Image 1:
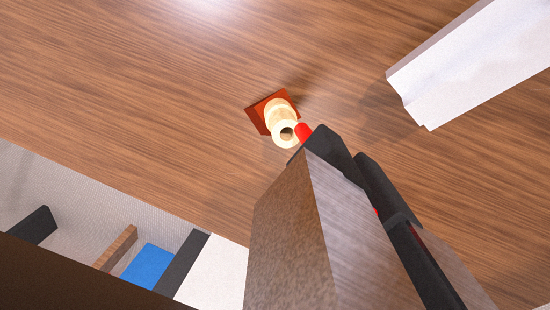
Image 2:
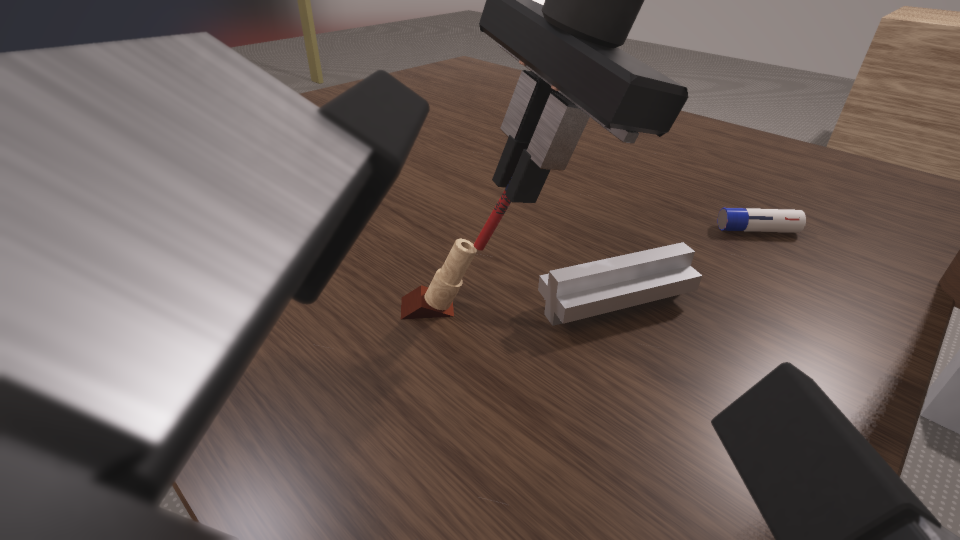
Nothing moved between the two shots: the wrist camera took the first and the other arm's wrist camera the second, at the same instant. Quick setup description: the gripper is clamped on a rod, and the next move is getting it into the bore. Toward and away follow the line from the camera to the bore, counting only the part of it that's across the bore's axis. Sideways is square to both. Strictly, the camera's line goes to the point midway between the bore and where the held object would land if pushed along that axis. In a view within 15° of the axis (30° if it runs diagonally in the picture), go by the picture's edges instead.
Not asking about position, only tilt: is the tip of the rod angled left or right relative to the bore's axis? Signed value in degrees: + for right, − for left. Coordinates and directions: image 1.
-1
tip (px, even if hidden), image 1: (301, 129)
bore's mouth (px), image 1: (287, 134)
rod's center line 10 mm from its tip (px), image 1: (305, 135)
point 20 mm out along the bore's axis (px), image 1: (292, 147)
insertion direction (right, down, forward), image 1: [-0.08, -0.38, 0.92]
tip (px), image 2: (478, 247)
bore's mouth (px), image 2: (466, 245)
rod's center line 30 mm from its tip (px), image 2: (498, 212)
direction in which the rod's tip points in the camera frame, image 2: [-0.45, 0.75, 0.50]
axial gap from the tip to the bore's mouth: 2.1 mm
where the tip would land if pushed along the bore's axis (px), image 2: (476, 249)
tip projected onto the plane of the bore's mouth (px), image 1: (300, 128)
